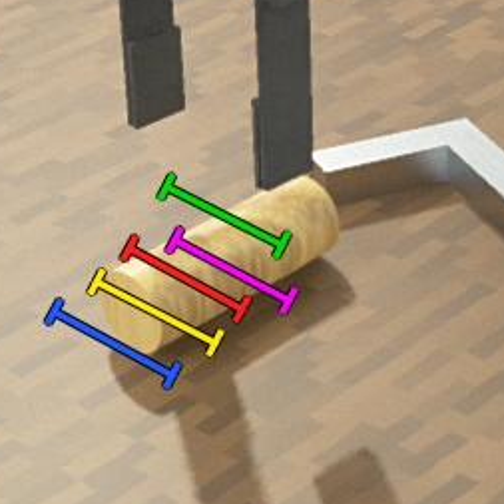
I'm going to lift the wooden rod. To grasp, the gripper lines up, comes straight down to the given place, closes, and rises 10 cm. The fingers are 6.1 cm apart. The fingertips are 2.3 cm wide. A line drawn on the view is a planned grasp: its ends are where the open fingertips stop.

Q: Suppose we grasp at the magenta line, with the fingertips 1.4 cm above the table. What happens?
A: It's held firmly, and lifts cleanly.
